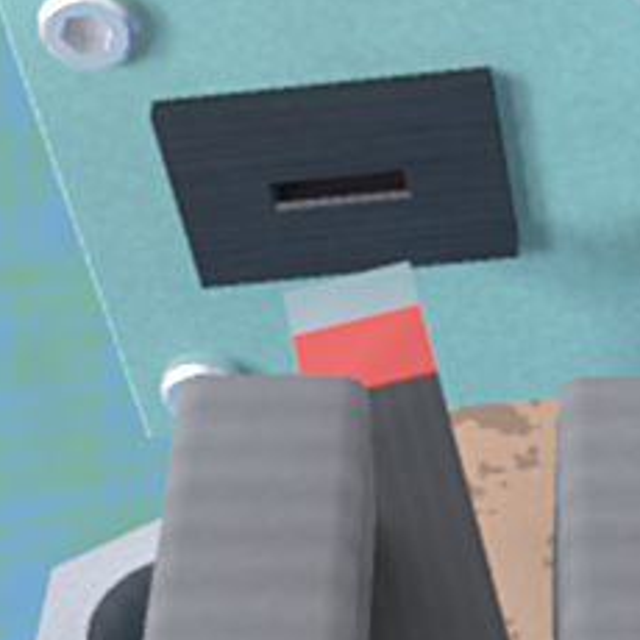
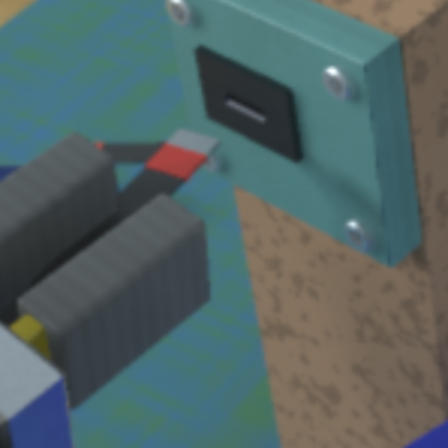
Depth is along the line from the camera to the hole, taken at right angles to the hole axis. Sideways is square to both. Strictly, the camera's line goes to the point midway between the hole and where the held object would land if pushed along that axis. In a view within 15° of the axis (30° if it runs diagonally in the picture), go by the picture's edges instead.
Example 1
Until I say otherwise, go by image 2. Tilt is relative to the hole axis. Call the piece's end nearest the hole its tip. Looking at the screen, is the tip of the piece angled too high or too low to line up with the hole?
Too high
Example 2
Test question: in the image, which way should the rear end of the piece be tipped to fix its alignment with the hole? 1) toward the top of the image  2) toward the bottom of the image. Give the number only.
1
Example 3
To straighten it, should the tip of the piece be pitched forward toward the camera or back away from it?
The tip should be pitched forward toward the camera.
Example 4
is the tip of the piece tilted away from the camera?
yes
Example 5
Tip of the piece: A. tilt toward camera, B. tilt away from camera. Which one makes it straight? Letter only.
A
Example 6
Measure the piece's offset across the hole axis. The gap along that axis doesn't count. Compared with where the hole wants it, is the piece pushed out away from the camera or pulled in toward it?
Pulled in
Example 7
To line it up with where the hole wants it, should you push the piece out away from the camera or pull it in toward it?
Push out
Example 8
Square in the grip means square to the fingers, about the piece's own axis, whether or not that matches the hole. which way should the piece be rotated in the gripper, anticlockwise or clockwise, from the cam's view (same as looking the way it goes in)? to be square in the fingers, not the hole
clockwise
